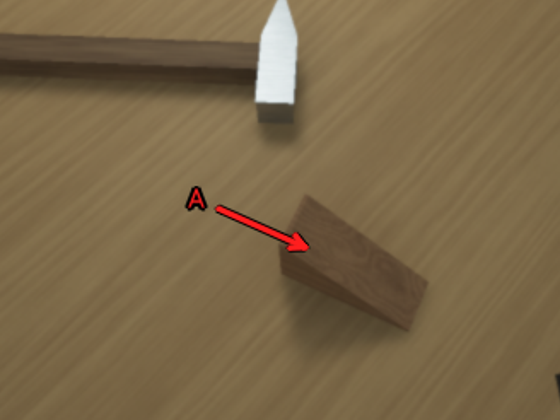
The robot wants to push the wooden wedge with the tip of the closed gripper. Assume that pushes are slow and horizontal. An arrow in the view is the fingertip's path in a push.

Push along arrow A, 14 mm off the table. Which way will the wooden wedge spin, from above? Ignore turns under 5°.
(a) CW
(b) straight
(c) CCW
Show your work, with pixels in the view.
The push goes from [218, 208] to [305, 247].
In the view, it goes mostly right.
The center of mass is at [338, 261].
The push's line passes through the center of mass.
Pushing right, through the center of mass, slides it with almost no turn.
Answer: b
